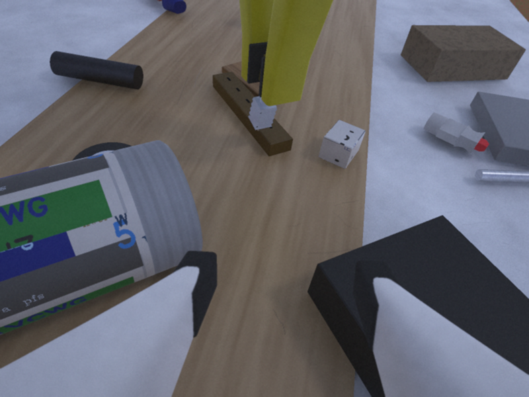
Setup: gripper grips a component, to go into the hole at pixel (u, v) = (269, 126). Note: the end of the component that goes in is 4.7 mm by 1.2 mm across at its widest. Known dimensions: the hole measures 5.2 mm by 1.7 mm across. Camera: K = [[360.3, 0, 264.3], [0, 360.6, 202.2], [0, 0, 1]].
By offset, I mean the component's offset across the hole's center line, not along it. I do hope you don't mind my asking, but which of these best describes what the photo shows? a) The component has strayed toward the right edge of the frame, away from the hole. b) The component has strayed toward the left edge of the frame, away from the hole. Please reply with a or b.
b
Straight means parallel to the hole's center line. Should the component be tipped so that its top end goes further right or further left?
left
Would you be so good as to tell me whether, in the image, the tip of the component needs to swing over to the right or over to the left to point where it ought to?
It needs to swing 7° over to the right.
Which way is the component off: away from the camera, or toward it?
toward
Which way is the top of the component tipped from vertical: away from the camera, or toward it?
toward
